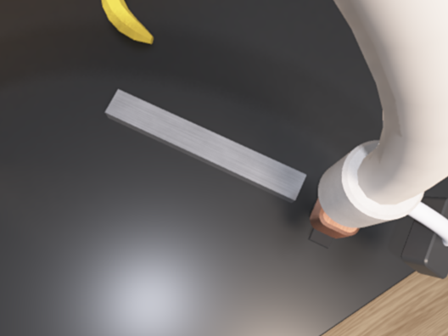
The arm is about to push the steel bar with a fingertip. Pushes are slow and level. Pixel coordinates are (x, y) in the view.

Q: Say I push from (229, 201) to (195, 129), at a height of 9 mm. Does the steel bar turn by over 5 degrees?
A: No.
